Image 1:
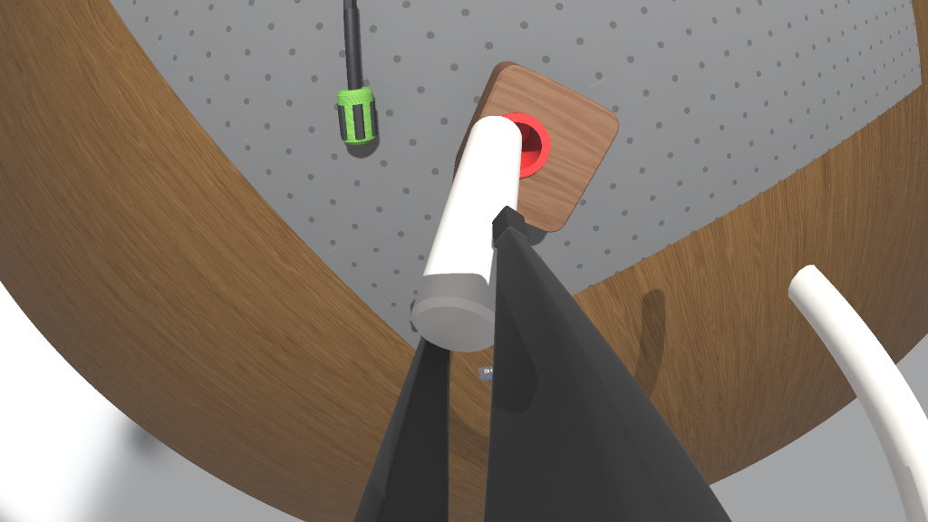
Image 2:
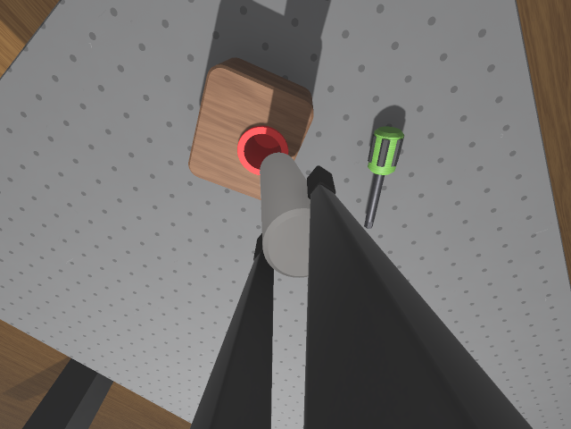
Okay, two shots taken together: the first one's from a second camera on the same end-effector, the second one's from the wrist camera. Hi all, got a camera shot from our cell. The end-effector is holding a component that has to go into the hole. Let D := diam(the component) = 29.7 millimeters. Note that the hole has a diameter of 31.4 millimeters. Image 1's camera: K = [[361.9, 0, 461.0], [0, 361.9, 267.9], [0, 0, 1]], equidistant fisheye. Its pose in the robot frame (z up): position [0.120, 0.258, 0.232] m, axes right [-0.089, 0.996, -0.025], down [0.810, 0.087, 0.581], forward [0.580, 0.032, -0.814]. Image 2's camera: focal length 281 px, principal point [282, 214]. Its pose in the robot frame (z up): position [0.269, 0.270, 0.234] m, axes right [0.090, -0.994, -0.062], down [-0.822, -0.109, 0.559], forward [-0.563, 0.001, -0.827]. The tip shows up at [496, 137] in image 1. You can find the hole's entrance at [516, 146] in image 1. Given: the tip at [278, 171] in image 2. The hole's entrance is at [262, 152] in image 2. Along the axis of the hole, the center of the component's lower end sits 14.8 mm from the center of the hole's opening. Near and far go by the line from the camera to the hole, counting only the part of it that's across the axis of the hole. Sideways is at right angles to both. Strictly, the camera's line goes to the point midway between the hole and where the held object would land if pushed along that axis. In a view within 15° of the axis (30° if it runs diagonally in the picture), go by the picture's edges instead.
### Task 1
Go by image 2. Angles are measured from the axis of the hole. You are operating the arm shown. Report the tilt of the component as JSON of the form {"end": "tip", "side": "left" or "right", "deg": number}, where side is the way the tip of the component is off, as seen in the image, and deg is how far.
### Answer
{"end": "tip", "side": "left", "deg": 5}

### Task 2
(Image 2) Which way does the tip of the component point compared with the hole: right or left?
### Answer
Left
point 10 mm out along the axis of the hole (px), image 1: [518, 151]
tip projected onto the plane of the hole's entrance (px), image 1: [494, 131]

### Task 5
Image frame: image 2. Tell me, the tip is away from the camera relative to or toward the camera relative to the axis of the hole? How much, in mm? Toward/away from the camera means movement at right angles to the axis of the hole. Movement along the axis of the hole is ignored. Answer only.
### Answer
away, 5.4 mm

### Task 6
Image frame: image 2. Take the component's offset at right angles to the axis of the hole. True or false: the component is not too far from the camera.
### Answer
False

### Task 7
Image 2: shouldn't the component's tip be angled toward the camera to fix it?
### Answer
yes

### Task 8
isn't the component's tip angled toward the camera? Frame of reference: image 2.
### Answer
no
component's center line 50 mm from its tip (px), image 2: [284, 188]
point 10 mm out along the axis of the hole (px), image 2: [261, 157]
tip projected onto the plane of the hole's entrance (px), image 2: [279, 163]
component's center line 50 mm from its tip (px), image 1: [486, 186]

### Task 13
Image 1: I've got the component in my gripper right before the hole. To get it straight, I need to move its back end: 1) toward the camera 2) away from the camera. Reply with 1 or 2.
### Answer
1
